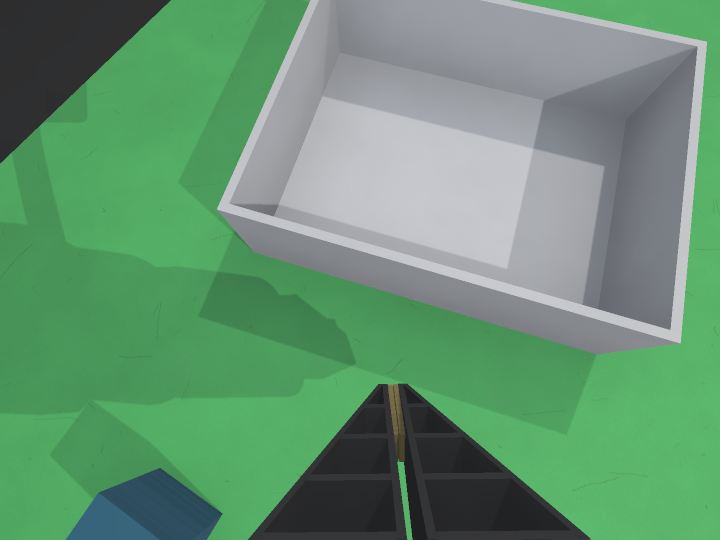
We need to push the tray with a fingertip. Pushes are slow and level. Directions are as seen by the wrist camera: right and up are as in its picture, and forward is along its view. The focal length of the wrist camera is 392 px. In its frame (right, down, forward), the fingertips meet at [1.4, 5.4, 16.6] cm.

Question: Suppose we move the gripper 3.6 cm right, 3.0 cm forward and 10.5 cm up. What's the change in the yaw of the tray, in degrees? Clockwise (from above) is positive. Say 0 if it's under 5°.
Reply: 0
